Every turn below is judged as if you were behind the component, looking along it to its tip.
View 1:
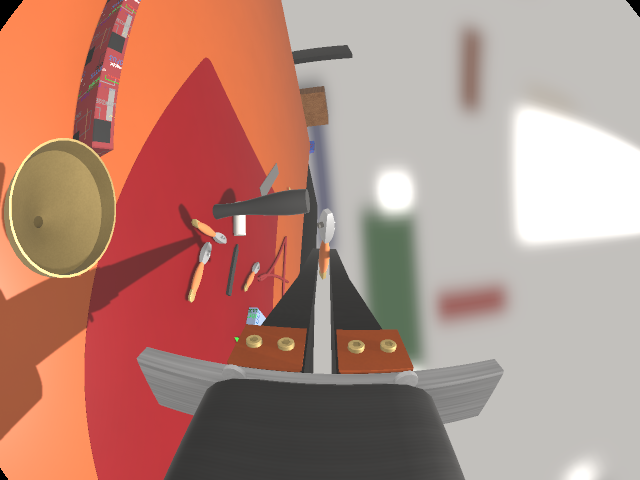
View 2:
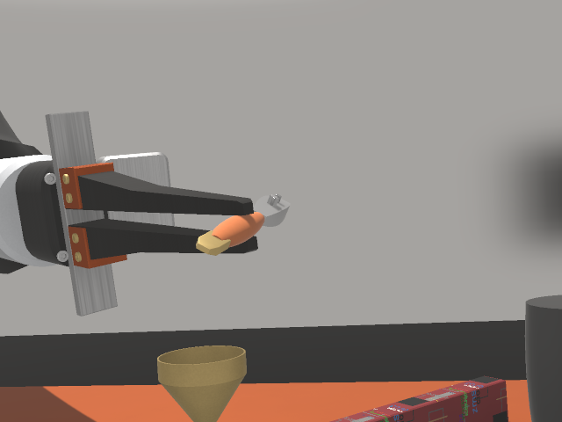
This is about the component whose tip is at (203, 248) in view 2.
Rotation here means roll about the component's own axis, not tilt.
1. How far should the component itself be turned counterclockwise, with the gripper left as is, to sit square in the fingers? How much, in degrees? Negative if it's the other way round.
-30

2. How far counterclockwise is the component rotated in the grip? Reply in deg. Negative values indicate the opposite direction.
30
